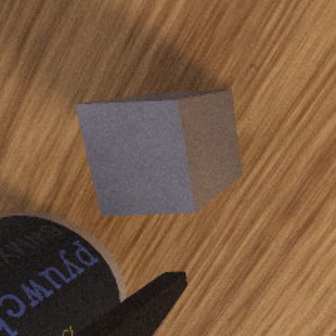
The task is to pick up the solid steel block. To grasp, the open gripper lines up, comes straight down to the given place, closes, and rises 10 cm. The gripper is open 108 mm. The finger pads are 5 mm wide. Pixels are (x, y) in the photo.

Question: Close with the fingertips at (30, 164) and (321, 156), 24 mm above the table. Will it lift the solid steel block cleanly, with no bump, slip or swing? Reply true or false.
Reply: true
